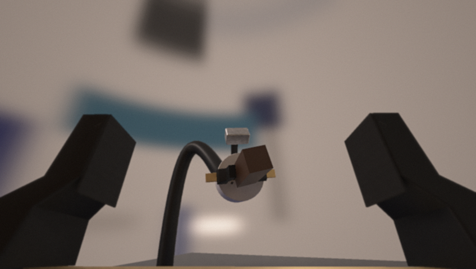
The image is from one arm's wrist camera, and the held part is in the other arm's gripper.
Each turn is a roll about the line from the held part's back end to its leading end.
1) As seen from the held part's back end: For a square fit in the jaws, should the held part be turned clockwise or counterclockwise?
counterclockwise
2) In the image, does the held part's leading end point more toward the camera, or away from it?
toward
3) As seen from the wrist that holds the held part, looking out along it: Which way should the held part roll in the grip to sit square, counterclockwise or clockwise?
counterclockwise
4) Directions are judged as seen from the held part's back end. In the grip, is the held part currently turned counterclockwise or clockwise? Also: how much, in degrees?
clockwise, 9.5 degrees
